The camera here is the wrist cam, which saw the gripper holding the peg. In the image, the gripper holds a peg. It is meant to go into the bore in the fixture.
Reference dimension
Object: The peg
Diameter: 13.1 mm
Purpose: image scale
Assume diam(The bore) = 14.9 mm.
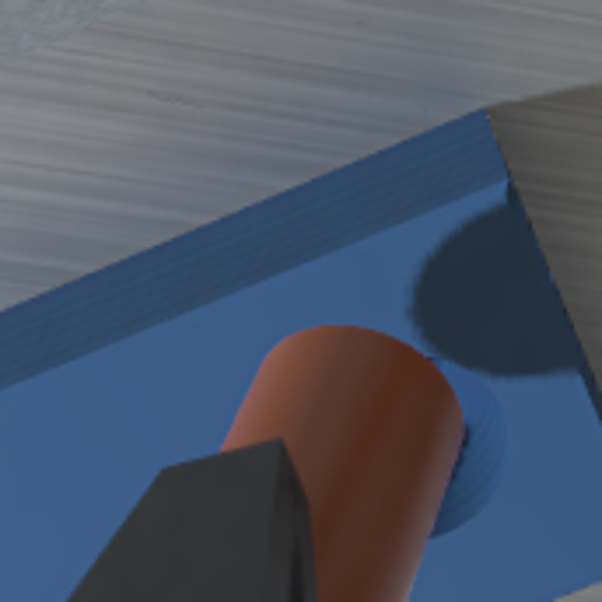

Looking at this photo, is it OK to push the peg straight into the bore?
No. Swing the peg's rear end 21° right and 6° closer to the camera, pivoting on its tip. Shift the peg 1.7 mm right and 10.4 mm farther from the camera. Then push it straight in.
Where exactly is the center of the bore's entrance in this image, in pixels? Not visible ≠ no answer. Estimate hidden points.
[402, 451]
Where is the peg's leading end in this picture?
[364, 397]
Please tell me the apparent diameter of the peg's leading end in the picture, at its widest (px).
163 px
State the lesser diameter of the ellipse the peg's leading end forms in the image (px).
122 px
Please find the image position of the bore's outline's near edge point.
[384, 357]
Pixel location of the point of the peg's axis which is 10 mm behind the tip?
[321, 502]
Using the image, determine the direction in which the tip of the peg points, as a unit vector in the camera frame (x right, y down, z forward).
[0.25, -0.63, 0.74]
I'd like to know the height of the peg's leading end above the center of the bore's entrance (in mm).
9.9 mm
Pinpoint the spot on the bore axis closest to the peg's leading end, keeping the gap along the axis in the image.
[418, 531]
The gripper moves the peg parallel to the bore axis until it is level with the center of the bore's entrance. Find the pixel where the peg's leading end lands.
[351, 322]
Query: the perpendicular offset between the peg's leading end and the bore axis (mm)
10.6 mm
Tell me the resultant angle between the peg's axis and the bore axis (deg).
22°
